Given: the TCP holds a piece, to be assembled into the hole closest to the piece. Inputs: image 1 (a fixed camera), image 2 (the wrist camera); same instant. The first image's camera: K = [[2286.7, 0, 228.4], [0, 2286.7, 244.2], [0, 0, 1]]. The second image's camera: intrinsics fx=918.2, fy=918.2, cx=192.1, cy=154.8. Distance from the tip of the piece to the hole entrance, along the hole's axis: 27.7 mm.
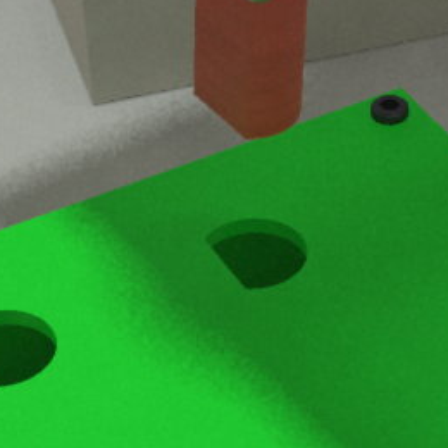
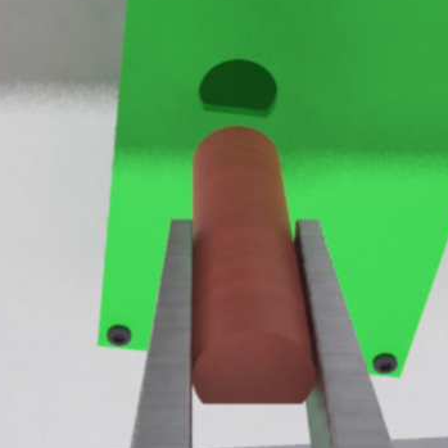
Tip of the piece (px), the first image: (245, 106)
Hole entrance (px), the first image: (252, 253)
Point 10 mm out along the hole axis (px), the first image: (250, 203)
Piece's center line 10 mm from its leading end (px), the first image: (247, 50)
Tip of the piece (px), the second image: (236, 164)
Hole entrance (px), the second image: (238, 94)
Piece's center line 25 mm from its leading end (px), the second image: (242, 240)
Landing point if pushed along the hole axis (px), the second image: (234, 92)
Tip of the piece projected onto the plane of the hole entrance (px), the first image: (252, 249)

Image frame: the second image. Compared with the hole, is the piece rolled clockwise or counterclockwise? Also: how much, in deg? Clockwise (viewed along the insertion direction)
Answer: 7 degrees counterclockwise

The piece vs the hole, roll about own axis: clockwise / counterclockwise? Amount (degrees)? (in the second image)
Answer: 7 degrees counterclockwise

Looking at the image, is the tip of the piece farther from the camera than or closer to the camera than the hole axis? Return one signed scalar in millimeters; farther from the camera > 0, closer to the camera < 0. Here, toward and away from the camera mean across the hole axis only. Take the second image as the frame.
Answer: -1

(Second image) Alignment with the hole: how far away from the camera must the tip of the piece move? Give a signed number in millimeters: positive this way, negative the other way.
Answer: 1

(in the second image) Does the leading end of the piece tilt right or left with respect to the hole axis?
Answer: Left

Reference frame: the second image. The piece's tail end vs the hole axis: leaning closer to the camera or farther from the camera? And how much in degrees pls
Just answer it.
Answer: 4 degrees closer

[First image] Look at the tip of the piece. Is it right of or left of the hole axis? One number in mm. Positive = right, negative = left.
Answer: 0
